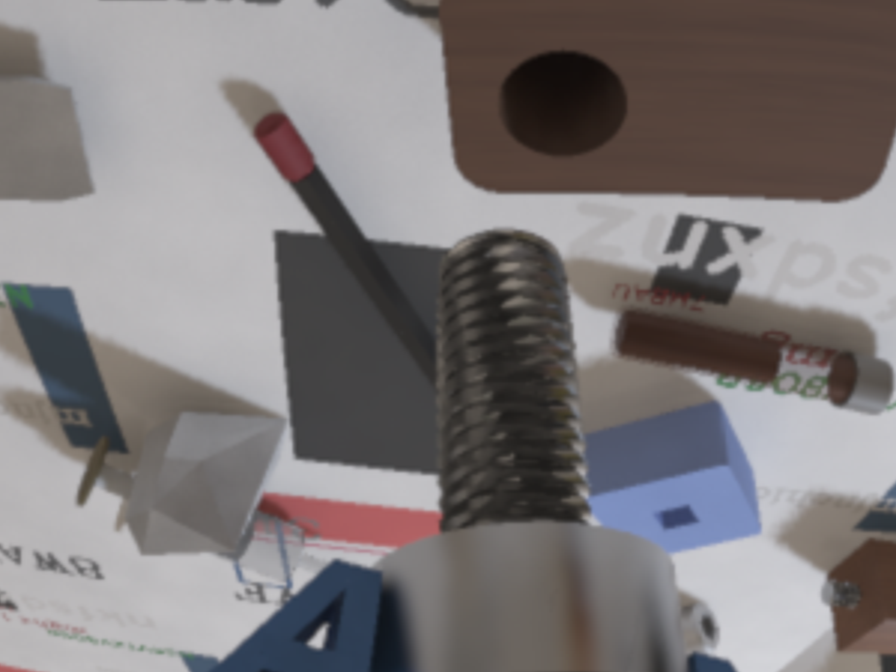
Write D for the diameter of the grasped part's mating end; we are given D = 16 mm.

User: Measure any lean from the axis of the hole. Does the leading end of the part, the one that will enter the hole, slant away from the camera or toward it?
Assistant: toward

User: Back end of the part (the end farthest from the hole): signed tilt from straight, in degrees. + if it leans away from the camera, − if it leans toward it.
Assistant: 4°

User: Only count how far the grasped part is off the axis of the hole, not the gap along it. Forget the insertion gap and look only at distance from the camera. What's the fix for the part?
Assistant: Move it toward the camera.

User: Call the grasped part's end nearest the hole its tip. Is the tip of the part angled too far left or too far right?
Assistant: Too far left

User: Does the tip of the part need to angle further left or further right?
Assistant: Further right

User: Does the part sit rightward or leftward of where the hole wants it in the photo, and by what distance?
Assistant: Leftward, 7 mm

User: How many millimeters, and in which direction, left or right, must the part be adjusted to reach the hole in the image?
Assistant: 7 mm, right
